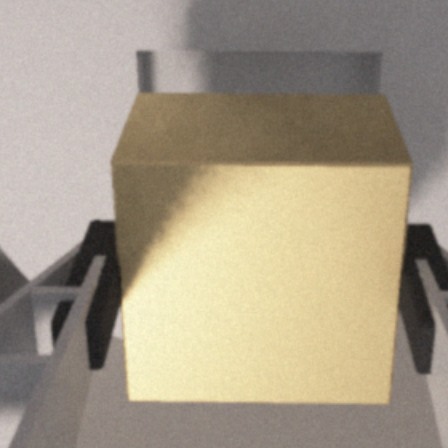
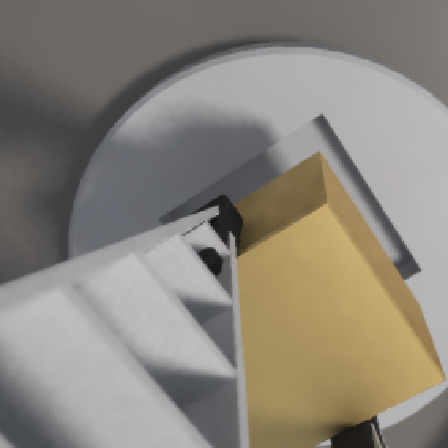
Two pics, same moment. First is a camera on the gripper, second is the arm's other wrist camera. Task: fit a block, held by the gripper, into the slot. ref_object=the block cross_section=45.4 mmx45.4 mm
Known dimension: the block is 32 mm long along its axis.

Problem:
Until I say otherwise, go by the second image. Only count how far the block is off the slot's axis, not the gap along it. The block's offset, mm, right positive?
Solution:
-0.7 mm
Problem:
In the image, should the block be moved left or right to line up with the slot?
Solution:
Right
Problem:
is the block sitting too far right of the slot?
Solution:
no
